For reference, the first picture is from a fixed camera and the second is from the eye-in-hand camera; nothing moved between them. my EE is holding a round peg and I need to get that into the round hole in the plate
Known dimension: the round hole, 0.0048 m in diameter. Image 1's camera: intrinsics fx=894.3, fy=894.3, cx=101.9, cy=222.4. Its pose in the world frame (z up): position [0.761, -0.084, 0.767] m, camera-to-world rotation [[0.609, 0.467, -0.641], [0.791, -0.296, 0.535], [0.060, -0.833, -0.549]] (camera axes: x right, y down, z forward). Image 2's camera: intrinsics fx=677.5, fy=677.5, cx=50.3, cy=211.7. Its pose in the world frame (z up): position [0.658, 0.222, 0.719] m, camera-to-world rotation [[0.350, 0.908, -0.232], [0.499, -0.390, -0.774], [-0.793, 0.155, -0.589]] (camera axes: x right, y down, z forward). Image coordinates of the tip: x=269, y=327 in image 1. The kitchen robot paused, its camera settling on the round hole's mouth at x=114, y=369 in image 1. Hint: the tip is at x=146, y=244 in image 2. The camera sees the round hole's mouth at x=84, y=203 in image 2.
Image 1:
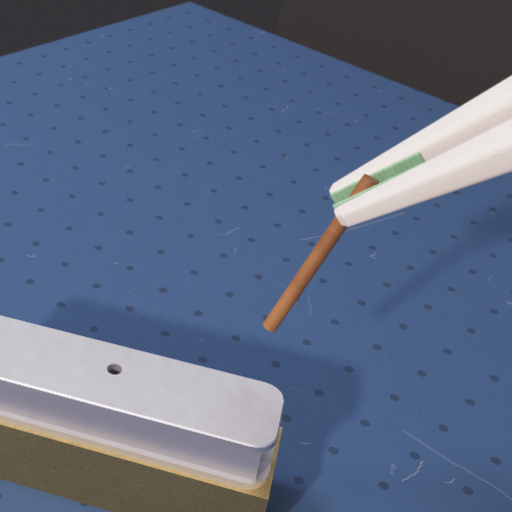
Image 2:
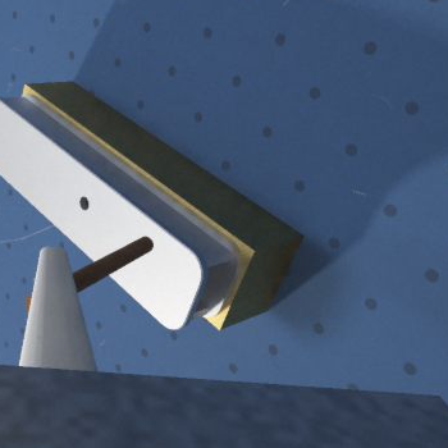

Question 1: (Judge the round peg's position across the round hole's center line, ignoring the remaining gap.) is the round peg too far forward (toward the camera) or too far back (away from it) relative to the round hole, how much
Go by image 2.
too far forward, 43 mm

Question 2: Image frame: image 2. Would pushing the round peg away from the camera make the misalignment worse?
No

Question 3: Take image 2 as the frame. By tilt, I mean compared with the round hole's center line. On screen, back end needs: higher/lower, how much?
Higher, 5°

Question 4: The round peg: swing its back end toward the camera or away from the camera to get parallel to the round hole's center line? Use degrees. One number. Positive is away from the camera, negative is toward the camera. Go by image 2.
21

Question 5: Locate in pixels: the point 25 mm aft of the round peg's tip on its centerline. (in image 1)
x=312, y=263

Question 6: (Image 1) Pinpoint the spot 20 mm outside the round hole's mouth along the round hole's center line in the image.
x=118, y=319

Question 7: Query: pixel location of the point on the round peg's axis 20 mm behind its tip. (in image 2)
x=113, y=262

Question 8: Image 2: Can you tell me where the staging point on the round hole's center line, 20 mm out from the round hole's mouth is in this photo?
x=35, y=212

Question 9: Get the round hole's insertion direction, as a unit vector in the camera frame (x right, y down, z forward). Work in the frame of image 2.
[0.79, -0.16, 0.59]

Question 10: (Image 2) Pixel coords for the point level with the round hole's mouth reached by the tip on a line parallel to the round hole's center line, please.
x=189, y=233

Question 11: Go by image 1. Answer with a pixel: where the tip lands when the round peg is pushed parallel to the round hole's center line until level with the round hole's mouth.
x=260, y=370

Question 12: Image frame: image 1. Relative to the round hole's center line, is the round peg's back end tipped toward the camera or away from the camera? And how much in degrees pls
8° away
